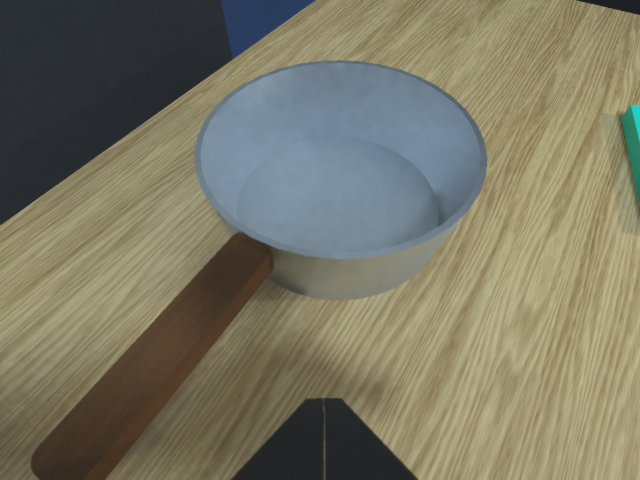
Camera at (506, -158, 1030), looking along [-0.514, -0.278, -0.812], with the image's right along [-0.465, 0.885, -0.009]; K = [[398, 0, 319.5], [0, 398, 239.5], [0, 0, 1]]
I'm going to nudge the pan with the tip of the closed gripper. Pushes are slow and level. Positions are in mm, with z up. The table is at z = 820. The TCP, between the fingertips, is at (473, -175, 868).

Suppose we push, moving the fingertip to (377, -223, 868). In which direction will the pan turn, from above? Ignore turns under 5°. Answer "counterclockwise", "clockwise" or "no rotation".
no rotation

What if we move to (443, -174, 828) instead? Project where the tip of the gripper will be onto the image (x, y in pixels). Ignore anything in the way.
(353, 372)

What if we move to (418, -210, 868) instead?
(313, 266)

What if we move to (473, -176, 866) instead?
(322, 409)
